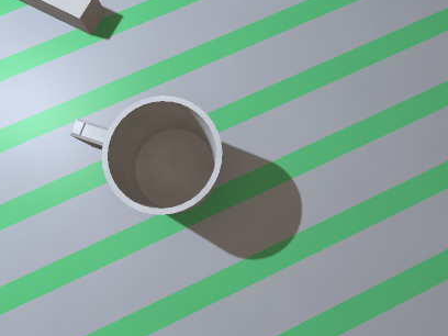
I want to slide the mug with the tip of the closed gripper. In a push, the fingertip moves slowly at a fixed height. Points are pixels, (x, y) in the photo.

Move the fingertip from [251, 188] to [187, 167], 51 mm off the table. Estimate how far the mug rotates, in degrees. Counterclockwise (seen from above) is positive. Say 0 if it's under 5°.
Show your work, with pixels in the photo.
In the photo, it goes mostly left.
The center of mass is at [162, 160]. Projected to the push's height, it's at [158, 156].
The push's line passes through the center of mass.
Pushing left, through the center of mass, slides it with almost no turn.
Answer: 0
